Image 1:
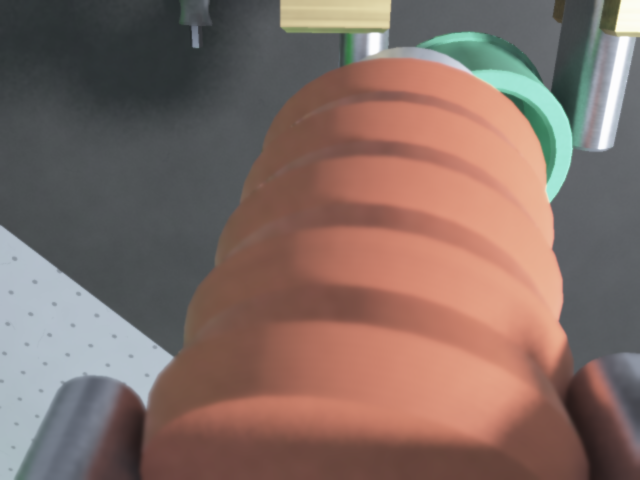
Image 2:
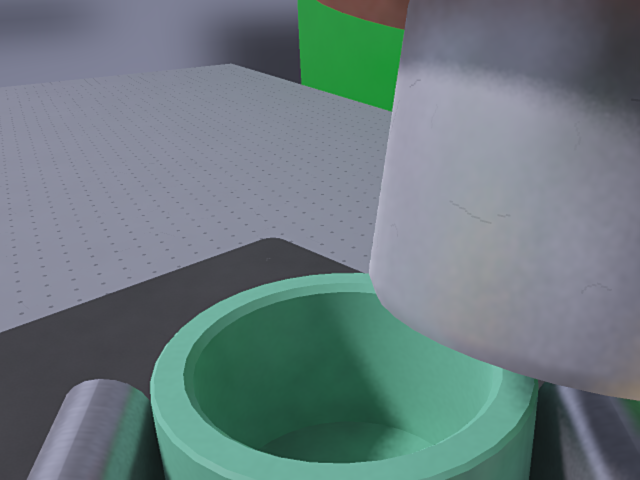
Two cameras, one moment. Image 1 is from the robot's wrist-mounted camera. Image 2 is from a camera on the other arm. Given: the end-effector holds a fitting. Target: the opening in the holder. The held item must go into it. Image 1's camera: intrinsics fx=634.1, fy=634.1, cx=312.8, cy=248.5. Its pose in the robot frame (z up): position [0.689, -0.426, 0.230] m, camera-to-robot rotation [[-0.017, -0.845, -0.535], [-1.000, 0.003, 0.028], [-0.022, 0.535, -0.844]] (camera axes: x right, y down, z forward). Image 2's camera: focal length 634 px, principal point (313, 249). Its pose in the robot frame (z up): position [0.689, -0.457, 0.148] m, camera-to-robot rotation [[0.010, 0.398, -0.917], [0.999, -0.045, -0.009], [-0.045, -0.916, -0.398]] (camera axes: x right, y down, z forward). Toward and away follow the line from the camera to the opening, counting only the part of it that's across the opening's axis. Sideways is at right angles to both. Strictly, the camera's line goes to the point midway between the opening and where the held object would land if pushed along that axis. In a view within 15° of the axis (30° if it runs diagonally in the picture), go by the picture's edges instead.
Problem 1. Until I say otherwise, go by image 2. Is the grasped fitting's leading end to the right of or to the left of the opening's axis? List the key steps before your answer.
Tip at (558, 315), opening at (340, 352)
Gap along the axis ≈ 10.9 mm
Pushed straight in, it lands at (544, 432)
Its miss has a component of 203.8 px to the right
Scale that way ≈ 11.19 px/mm
Offset = 203.8 / 11.19 = 18.2 mm
Answer: right
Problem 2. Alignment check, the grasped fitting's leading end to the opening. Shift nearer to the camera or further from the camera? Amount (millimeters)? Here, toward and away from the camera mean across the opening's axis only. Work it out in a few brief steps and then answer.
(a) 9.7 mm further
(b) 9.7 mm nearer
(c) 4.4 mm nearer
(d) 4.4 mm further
Image 2: tip at (558, 315), opening at (340, 352)
Image 1: tip at (407, 121), opening at (476, 163)
Let g be the gap along the axis, d the offset away from image 2's camera, and s the offset to the right in image 2
s ≈ 18.2 mm
In image 2 it looks 2.2 mm out along the axis: 0.84 g + 0.53 d - 0.09 s = 2.2
In image 1 it looks -7.5 mm across the axis (right is positive): -0.65 d - 0.76 s = -7.5
Solving: g = 10.7 mm, d = -9.7 mm
Answer: a
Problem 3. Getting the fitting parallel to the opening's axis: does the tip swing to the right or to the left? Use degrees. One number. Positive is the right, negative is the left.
8
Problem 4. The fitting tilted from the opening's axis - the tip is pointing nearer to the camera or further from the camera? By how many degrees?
11° nearer
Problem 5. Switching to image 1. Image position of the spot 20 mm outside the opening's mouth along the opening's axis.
(499, 212)
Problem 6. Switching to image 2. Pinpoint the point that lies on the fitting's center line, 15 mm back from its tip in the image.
(604, 111)
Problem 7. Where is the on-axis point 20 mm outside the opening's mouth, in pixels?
(332, 160)
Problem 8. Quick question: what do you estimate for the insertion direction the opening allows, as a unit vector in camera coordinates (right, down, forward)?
[0.05, 0.92, 0.40]
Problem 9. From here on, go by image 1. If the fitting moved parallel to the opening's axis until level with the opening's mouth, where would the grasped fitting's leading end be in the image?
(400, 101)
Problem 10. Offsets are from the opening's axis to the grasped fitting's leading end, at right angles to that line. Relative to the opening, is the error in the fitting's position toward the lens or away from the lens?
Toward the lens
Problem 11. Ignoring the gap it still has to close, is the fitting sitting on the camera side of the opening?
Yes
